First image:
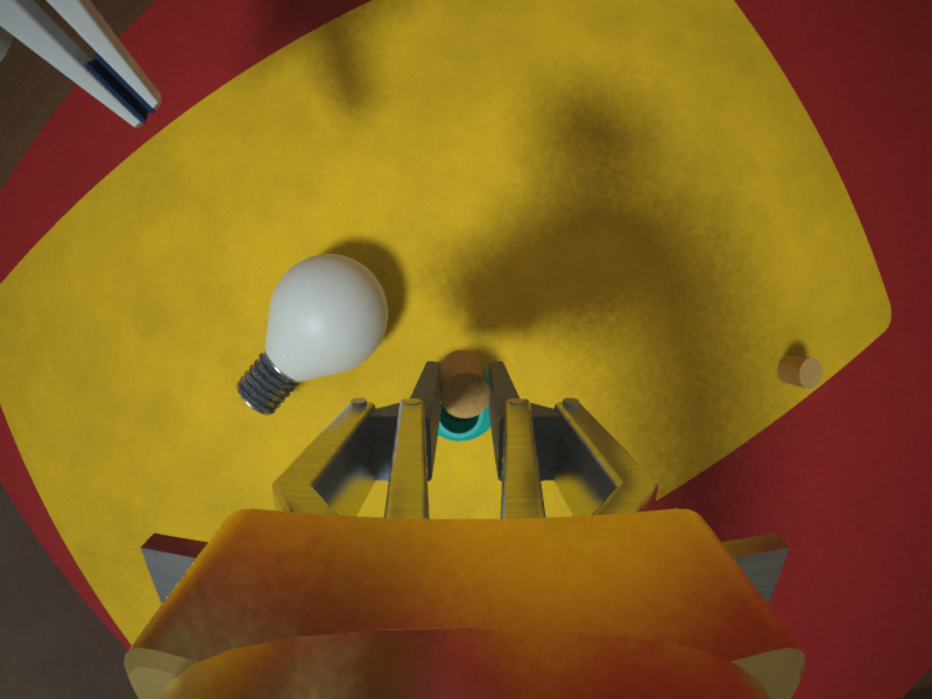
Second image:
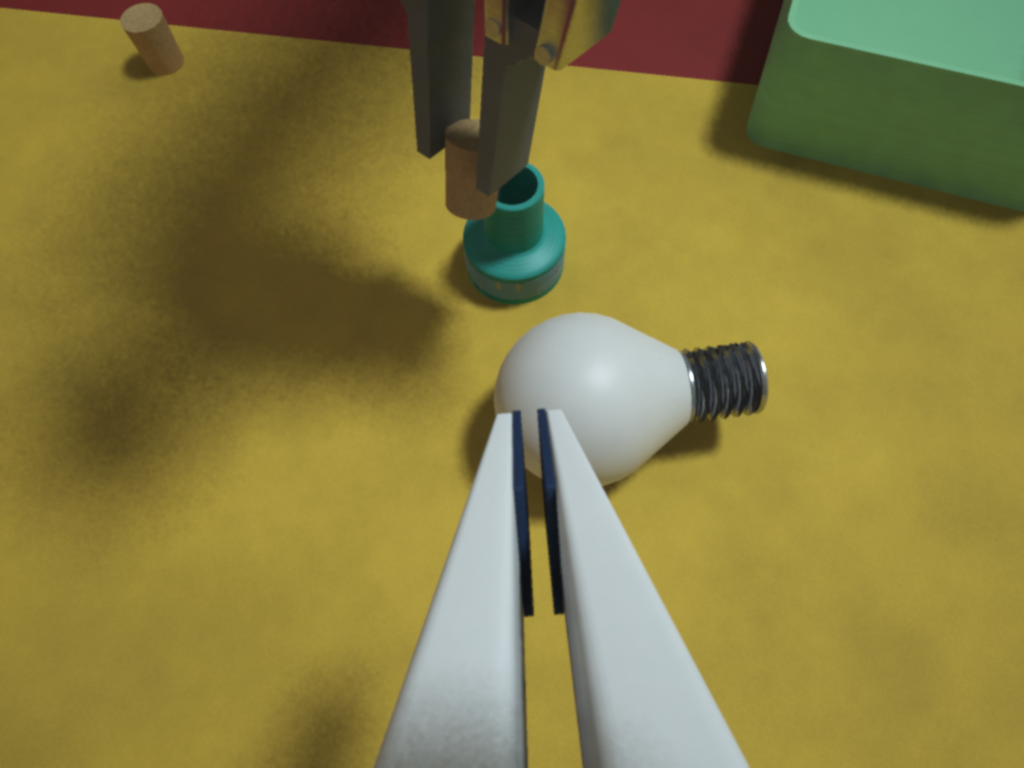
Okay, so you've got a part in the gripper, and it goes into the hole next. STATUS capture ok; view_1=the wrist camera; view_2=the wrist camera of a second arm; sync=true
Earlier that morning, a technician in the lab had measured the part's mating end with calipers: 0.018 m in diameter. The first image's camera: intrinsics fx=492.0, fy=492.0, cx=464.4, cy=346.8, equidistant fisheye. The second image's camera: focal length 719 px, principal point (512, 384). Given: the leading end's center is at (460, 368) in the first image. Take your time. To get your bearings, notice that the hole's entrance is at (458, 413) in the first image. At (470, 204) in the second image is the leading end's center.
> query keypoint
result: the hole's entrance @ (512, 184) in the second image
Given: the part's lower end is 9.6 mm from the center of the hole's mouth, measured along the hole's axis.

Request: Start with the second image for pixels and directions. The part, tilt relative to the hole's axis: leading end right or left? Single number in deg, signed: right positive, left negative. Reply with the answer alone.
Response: -8
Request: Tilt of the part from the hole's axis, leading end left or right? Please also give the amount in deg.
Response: 8 degrees left
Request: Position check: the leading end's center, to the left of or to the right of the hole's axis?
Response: Left
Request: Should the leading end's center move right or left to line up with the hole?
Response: Right
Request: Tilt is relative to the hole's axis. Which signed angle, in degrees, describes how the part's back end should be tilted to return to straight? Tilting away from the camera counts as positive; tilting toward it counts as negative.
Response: -17°
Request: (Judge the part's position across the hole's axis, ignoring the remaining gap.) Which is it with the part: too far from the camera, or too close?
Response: Too close to the camera, 15 mm.
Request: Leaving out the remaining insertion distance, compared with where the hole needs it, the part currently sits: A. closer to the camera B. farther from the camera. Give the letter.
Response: A
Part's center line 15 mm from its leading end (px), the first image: (463, 383)
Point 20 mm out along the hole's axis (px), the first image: (458, 423)
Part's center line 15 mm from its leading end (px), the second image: (473, 165)
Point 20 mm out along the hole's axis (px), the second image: (511, 144)
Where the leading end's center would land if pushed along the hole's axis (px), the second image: (472, 221)
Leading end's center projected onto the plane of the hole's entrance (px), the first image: (460, 366)
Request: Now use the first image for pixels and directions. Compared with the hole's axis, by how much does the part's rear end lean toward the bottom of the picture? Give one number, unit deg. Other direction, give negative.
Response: 18
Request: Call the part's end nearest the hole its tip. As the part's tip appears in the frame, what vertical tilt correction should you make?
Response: Tip tilted down
